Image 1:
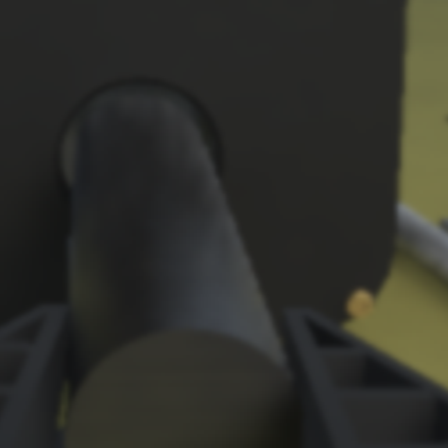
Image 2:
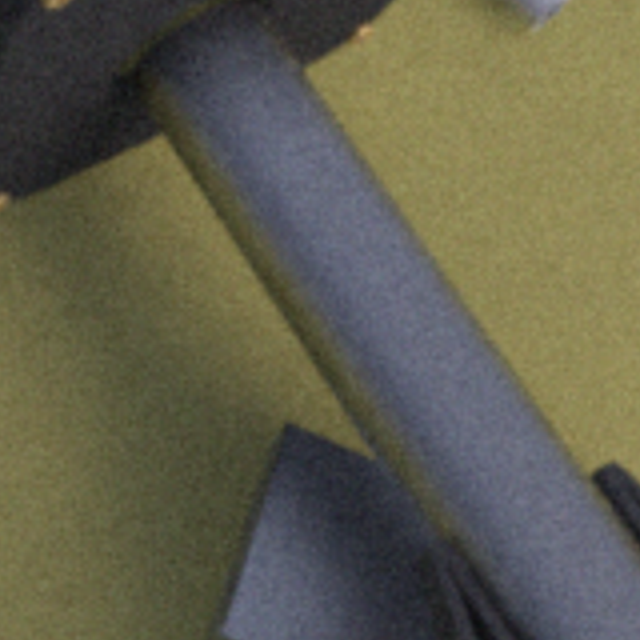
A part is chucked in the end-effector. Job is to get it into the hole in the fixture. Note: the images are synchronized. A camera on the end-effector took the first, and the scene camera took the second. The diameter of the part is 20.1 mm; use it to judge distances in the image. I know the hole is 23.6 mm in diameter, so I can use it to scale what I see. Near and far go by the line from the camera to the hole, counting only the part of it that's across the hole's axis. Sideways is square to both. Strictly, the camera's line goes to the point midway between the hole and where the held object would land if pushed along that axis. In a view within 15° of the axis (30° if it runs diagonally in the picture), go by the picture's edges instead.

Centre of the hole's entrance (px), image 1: (139, 161)
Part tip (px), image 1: (139, 160)
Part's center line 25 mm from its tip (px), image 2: (298, 199)
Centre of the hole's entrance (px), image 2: (192, 44)
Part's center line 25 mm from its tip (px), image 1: (147, 205)
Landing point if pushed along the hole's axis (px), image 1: (139, 159)

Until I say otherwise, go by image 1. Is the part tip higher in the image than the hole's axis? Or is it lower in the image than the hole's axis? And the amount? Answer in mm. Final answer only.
0.2 mm higher

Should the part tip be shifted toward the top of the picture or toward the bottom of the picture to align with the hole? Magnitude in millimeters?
0.2 mm down

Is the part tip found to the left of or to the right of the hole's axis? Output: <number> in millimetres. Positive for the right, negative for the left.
0.0
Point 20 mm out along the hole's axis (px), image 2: (274, 166)
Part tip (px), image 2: (193, 44)
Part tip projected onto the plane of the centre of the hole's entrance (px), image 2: (192, 43)
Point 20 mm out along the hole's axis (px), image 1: (144, 196)
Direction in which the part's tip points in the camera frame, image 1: [-0.03, -0.19, 0.98]
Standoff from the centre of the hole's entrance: 0.2 mm

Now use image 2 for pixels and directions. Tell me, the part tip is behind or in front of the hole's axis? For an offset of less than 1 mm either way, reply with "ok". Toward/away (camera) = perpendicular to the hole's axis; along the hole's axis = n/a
ok

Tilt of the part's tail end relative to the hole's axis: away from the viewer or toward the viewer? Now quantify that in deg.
0 degrees
